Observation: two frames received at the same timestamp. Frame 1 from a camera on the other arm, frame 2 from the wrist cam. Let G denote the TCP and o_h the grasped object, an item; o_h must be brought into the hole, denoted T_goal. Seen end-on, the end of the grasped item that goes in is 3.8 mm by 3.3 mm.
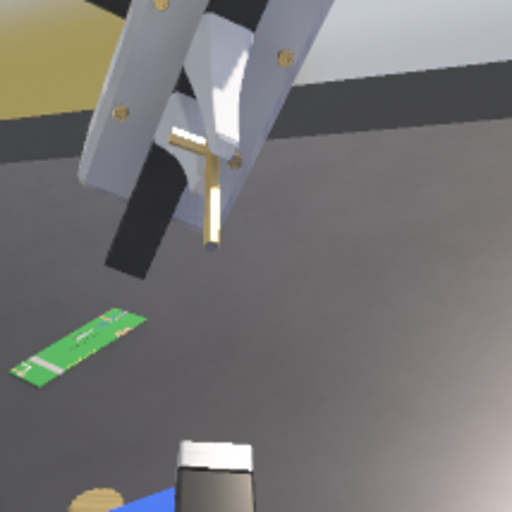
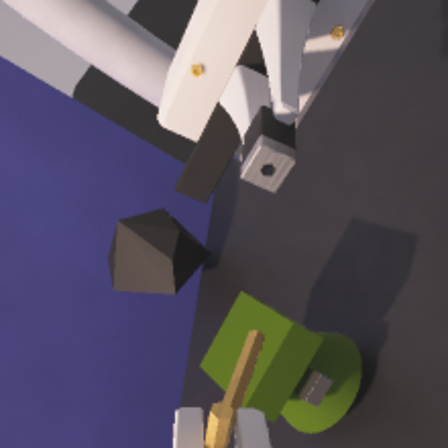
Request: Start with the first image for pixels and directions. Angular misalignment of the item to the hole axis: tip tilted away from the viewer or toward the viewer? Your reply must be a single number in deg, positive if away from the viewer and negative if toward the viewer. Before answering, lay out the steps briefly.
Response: Tip at (211, 246)
30 mm back along its center line: (212, 156)
If it were straight, that would be at (210, 182)
The difference has a component of 27.3 px toward the viewer
At about 3.85 px/mm, that's 27.3 / 3.85 = 7.1 mm
Its back end leans asin(7.1 / 30) = 14° that way, so its tip points away from the viewer
Answer: 14
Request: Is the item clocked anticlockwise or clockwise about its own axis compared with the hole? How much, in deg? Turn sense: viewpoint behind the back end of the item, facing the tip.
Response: Hard to tell from this view: somewhere between 6 degrees clockwise and 31 degrees anticlockwise. A closer look or another angle would help.
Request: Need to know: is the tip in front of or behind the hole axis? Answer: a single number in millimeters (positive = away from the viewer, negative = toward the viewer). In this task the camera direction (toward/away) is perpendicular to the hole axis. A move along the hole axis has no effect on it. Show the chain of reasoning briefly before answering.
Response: The first image: tip at (211, 246), hole at (212, 465)
The second image: tip at (256, 336), hole at (268, 170)
Let g be the gap along the axis, d the offset away from the first image's camera, and s the offset to the right in the first image
s ≈ 0.0 mm
In the first image it looks 49.3 mm out along the axis: 0.74 g - 0.67 d = 49.3
In the second image it looks 33.0 mm out along the axis: 0.53 g + 0.48 d + 0.7 s = 33.0
Solving: g = 64.4 mm, d = -2.4 mm
Answer: -2.4
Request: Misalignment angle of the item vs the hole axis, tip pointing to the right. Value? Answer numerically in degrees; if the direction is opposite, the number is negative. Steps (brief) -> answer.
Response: Tip at (211, 246)
30 mm back along its center line: (212, 156)
If it were straight, that would be at (210, 182)
The difference has a component of 2.2 px to the right
At about 4.04 px/mm, that's 2.2 / 4.04 = 0.5 mm
Its back end leans asin(0.5 / 30) = 1° that way, so its tip points to the left
Answer: -1
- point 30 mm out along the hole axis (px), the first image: (211, 351)
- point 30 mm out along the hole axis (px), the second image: (267, 237)
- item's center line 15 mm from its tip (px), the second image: (238, 385)
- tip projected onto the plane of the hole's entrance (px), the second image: (261, 166)
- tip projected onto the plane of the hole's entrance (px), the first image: (212, 455)
